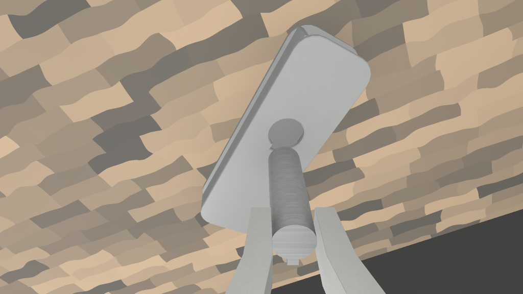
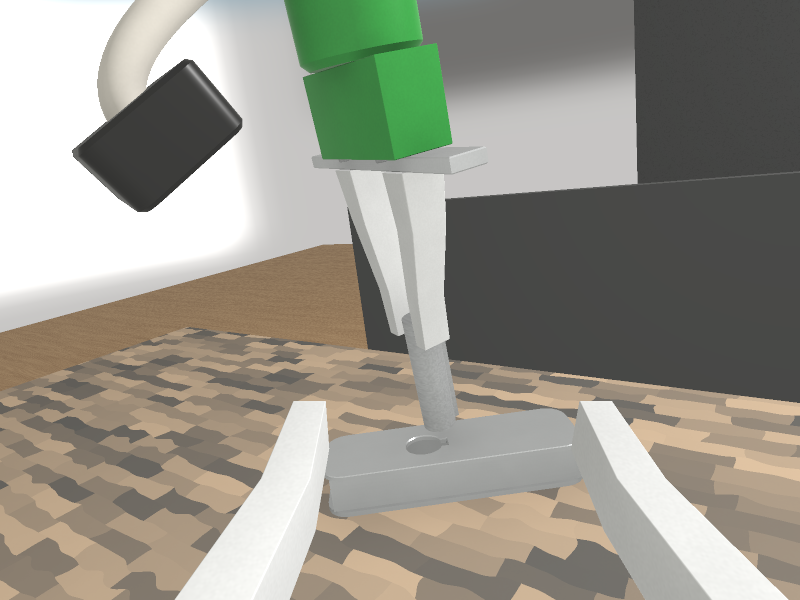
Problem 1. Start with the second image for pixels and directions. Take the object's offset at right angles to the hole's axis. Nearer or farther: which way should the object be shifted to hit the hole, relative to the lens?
Nearer

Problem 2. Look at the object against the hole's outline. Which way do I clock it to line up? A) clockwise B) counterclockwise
A

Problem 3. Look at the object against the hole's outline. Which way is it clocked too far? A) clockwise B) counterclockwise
B

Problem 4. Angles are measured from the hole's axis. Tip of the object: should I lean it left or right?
Left.

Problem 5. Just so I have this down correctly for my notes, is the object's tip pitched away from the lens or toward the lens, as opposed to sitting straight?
Away

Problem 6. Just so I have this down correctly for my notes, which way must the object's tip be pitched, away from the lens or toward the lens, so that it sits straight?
Toward

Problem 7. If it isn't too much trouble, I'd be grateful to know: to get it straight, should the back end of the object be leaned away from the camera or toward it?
Away

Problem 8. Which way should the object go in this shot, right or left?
It should go left.

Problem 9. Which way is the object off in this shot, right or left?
It's off to the right.

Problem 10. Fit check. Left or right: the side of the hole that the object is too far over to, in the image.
Right
